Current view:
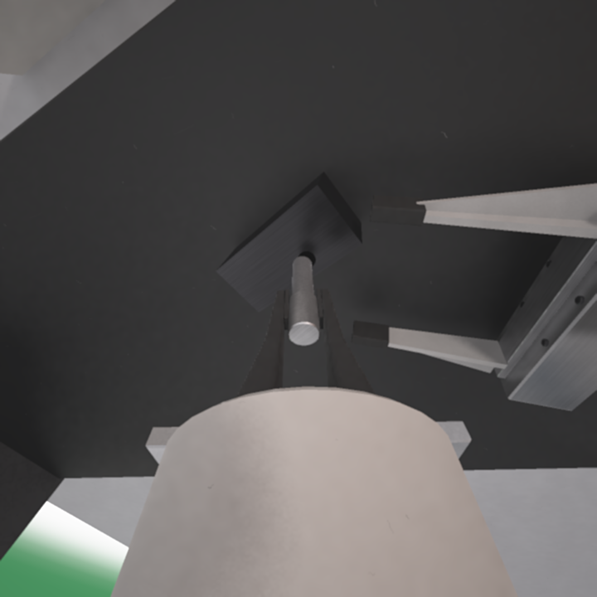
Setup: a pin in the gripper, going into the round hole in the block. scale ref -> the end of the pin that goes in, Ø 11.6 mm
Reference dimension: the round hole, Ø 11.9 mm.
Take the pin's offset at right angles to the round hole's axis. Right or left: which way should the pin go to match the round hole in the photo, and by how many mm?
Right, 1.8 mm

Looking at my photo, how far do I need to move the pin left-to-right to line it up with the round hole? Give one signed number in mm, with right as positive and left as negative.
+1.8 mm

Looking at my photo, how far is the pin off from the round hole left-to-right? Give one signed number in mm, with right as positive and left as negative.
-1.8 mm

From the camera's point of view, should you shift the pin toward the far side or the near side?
The far side

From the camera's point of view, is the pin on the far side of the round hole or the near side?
The near side

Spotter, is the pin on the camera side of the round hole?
Yes

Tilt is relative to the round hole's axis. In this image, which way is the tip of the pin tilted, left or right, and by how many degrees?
Left, 10 degrees
